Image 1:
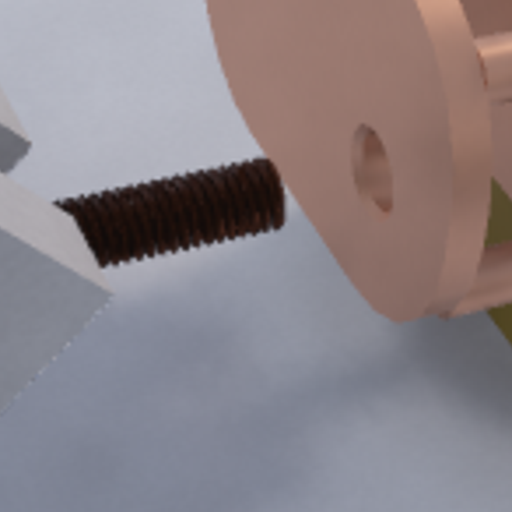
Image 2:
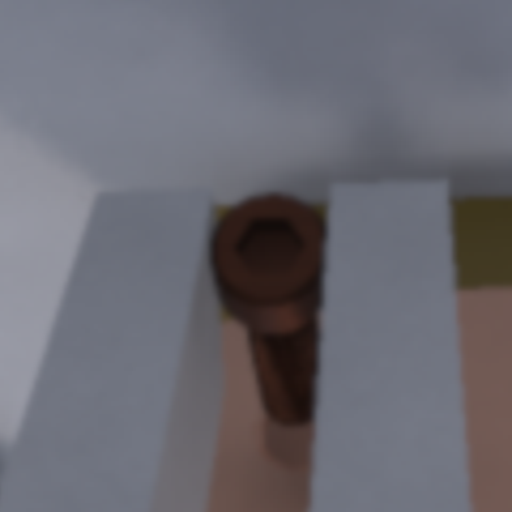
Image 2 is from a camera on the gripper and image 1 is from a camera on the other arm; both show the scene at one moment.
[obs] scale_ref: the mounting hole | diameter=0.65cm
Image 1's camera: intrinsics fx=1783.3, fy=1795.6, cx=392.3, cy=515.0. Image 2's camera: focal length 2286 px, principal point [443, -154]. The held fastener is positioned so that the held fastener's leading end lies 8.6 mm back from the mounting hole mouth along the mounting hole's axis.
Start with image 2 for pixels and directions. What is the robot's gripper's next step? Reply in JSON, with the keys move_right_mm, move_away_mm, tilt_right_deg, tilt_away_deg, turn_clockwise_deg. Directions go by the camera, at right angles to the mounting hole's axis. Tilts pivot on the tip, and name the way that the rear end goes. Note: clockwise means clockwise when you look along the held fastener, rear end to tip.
{"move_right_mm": -0.2, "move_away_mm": 0.0, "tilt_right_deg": 0, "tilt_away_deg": 0, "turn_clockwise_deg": 0}
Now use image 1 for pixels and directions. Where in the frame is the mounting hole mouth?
[371, 173]
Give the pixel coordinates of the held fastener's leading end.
[272, 193]
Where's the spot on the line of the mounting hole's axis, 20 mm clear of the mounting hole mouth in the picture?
[137, 224]
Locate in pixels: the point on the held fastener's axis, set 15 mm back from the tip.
[91, 232]
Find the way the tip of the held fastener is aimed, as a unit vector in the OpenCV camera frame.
[0.90, -0.26, 0.36]
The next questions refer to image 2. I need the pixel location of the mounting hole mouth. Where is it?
[297, 428]
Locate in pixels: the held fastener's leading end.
[294, 396]
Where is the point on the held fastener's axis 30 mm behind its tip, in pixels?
[272, 261]
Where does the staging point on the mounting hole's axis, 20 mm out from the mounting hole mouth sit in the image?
[284, 349]
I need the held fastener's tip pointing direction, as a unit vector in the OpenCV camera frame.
[0.00, 0.54, 0.84]
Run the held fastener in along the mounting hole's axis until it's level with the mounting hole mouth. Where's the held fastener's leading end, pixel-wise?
[299, 428]
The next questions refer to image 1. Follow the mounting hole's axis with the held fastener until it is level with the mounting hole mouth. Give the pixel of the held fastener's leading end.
[370, 172]
